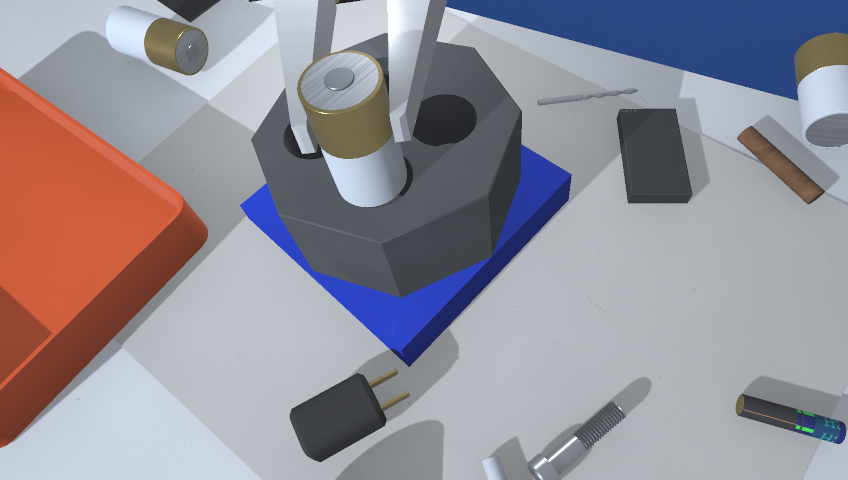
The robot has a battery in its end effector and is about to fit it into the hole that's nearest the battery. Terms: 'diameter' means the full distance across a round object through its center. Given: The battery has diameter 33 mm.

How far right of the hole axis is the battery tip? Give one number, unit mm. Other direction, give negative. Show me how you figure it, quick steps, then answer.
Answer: Tip at [372, 178], hole at [377, 177]
Gap along the axis ≈ 0.2 mm
Pushed straight in, it lands at [372, 178]
Its miss has a component of 5.2 px left
Scale that way ≈ 2.16 px/mm
Offset = 5.2 / 2.16 = 2.4 mm
Answer: -2.4
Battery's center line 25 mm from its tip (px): [360, 142]
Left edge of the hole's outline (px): [343, 188]
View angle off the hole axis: 39 degrees
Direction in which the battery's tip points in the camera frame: [0.12, 0.51, 0.85]
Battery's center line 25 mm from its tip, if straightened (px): [360, 142]
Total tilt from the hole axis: 0 degrees
